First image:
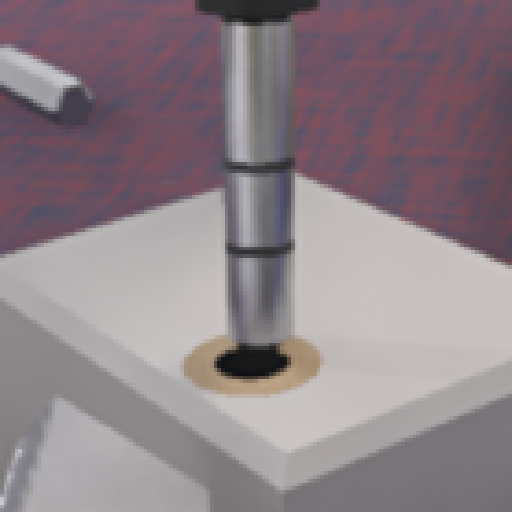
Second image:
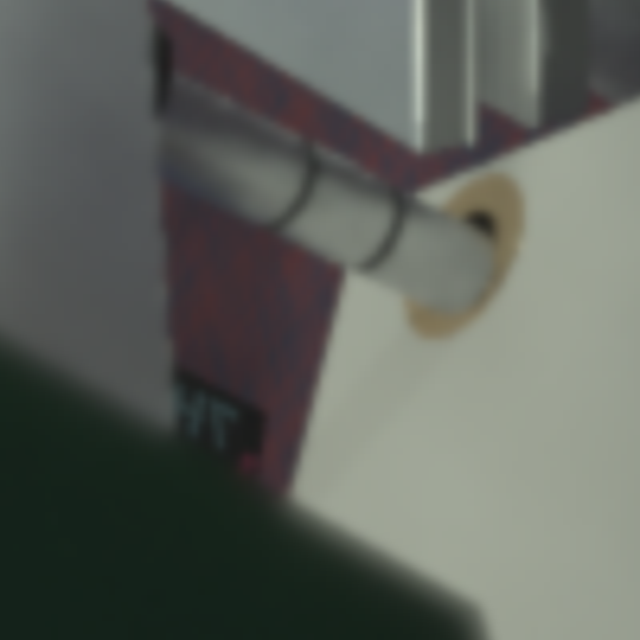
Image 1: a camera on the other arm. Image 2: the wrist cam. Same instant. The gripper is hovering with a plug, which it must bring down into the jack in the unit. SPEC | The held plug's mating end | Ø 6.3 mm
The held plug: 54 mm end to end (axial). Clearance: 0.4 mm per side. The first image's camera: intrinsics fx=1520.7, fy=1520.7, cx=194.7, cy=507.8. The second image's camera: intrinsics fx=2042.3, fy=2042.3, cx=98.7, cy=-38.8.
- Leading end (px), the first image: [260, 342]
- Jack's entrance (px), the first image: [252, 362]
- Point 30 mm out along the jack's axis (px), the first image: [238, 35]
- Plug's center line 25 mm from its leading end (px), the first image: [257, 68]
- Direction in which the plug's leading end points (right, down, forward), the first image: [0.03, 0.90, 0.43]
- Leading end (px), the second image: [470, 277]
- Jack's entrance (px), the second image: [463, 255]
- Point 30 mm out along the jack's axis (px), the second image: [110, 55]
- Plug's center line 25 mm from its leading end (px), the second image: [184, 134]
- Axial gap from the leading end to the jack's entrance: 0.0 cm
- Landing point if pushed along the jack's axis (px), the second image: [476, 279]
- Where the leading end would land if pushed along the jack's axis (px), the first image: [260, 346]

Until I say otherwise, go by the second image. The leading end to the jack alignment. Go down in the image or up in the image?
Up

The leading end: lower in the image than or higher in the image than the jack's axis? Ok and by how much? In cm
Lower, 0.1 cm

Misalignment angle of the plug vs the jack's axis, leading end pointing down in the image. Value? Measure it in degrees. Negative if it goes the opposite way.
-2

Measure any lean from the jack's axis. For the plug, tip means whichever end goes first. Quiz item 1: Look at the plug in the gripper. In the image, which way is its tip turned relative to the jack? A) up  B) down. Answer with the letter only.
A

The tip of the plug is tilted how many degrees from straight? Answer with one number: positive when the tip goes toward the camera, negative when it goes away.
-7°

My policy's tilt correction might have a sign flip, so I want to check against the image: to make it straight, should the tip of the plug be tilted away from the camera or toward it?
The tip should be tilted toward the camera.

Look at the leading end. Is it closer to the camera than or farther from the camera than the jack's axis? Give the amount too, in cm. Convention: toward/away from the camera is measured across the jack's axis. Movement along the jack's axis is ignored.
Closer, 0.3 cm

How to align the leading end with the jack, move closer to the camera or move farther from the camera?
Farther
